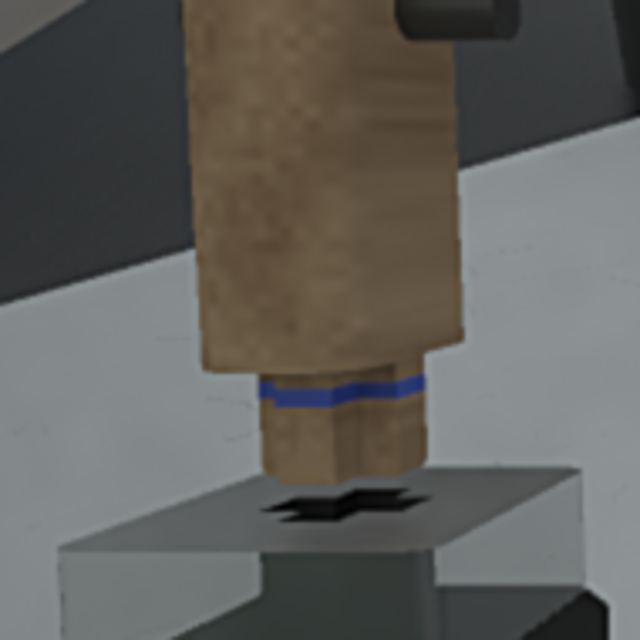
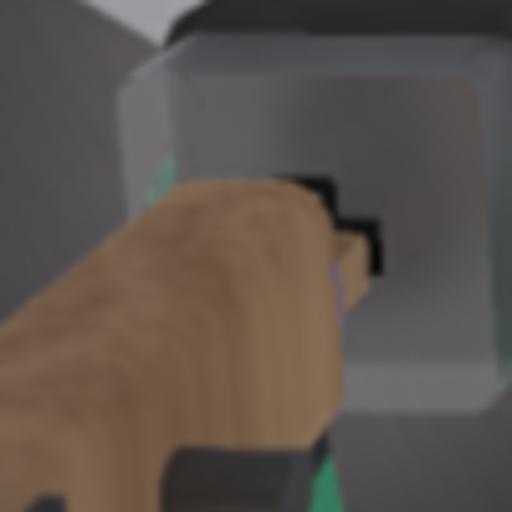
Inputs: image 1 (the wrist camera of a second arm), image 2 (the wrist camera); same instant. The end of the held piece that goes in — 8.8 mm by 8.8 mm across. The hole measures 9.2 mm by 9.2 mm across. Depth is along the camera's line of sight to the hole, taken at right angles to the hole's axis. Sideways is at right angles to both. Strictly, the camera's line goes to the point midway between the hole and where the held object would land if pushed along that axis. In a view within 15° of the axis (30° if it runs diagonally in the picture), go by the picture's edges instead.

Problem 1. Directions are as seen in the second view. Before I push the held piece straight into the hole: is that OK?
Yes. It's lined up and straight, so slide it straight in.
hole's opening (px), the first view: [347, 504]
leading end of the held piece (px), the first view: [346, 470]
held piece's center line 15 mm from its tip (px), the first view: [336, 239]
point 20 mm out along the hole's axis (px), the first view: [334, 196]
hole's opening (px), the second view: [310, 245]
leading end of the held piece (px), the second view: [297, 259]
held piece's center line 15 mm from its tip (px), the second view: [194, 362]
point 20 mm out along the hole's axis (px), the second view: [172, 383]
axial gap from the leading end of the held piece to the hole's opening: 2.3 mm
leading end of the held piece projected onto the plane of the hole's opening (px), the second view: [311, 245]
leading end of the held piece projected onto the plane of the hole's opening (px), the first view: [348, 504]
